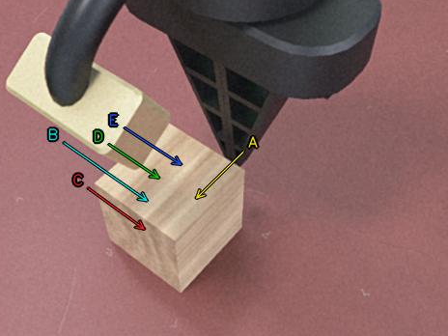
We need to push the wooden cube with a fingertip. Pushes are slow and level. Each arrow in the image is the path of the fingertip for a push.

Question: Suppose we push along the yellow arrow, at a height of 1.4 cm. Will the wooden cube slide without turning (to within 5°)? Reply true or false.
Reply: true
